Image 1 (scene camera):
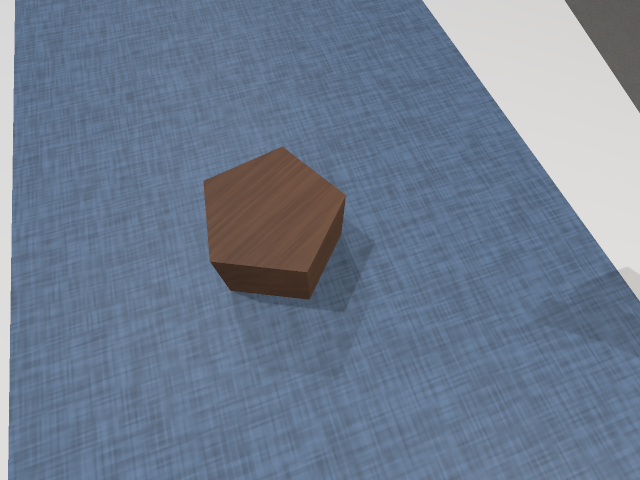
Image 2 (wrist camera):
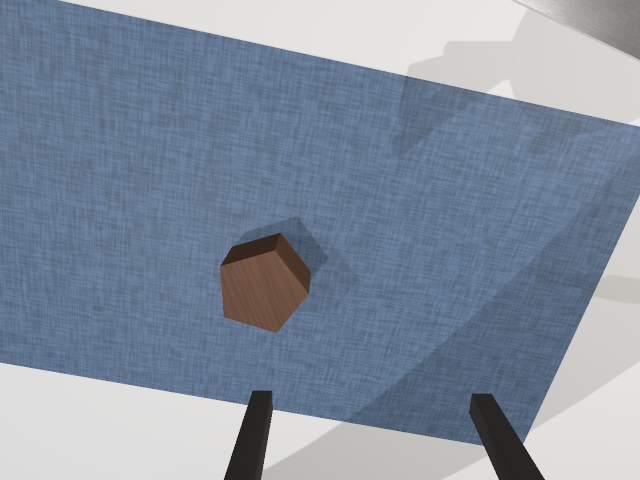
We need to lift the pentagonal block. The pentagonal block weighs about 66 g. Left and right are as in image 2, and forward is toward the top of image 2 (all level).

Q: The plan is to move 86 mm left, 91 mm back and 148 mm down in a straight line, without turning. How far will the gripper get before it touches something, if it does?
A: All the way
